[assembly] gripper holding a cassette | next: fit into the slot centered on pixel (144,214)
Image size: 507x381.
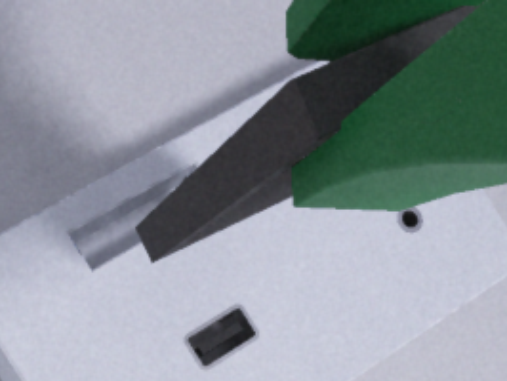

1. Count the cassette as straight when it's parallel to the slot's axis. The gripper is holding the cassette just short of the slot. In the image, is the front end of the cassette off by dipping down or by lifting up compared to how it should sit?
up
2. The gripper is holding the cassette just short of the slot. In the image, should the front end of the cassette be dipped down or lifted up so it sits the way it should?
down
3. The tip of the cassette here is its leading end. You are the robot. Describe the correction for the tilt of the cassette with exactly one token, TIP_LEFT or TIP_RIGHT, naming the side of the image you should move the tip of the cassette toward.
TIP_RIGHT
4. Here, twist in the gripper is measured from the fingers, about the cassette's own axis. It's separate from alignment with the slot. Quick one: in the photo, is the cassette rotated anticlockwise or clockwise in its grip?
It's rotated anticlockwise in its grip.
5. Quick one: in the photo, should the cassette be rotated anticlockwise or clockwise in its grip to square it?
It should be rotated clockwise in its grip.
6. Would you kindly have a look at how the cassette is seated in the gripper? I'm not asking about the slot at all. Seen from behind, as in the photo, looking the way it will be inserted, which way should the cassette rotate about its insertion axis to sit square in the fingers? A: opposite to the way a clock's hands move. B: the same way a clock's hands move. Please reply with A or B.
B
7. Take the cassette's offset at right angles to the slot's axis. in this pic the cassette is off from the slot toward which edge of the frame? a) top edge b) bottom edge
b
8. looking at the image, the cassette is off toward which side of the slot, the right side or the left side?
the right side
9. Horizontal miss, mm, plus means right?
8.0 mm
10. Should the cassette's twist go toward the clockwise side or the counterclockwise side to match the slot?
counterclockwise
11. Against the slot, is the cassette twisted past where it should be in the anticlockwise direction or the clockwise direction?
clockwise
